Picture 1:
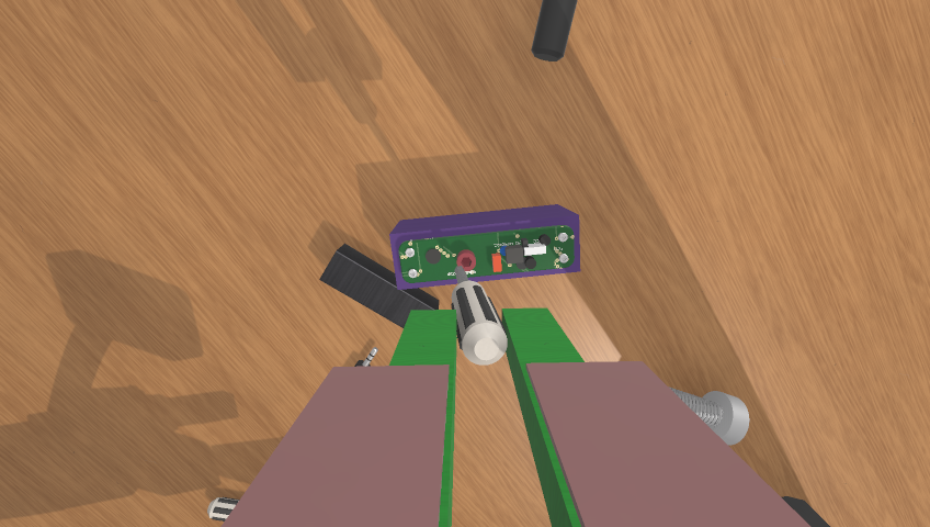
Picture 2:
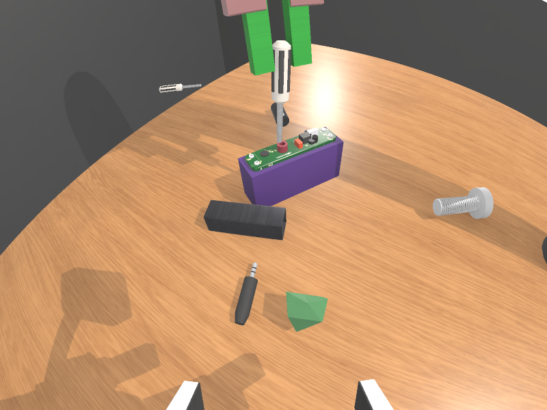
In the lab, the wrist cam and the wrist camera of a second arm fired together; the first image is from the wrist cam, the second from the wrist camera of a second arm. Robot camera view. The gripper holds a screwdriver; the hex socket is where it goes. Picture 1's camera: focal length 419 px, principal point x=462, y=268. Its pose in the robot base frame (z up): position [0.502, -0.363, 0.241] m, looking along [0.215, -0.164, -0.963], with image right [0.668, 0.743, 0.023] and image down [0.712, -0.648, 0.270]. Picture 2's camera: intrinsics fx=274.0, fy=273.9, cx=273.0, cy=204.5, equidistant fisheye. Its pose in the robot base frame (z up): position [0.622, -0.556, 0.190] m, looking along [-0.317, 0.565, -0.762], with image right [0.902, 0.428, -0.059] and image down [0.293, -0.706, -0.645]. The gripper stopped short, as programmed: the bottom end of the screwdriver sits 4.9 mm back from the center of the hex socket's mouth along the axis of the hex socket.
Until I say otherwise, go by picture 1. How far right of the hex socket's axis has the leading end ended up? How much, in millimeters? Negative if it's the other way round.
-4
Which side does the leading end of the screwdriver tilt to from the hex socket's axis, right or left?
Left
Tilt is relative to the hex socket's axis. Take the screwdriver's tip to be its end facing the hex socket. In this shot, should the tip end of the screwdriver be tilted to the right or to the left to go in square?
It should be tilted to the right.
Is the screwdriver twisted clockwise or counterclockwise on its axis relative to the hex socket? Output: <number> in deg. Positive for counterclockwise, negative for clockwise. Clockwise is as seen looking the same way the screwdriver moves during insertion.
-5
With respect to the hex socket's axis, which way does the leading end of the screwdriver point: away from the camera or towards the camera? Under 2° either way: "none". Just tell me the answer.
none
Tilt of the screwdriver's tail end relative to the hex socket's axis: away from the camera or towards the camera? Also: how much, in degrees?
0°
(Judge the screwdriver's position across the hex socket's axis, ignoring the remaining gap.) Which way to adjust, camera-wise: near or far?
Near.
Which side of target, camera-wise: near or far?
Far.
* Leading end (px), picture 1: x=459, y=270
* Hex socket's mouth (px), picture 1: x=466, y=262
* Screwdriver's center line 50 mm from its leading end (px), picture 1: x=472, y=308
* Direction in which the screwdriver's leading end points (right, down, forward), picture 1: [-0.10, -0.26, 0.96]
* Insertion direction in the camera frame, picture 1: [-0.02, -0.27, 0.96]
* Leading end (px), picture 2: x=279, y=141
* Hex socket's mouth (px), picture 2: x=282, y=143
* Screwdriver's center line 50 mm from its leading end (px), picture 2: x=280, y=84
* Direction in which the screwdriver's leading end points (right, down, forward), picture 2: [-0.01, 0.68, 0.74]
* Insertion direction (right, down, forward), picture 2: [0.06, 0.65, 0.76]
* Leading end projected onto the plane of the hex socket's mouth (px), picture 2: x=279, y=146
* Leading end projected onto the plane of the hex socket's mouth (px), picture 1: x=459, y=267
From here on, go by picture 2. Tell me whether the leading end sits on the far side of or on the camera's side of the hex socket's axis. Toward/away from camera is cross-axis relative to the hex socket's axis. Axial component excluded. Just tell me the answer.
Camera's side
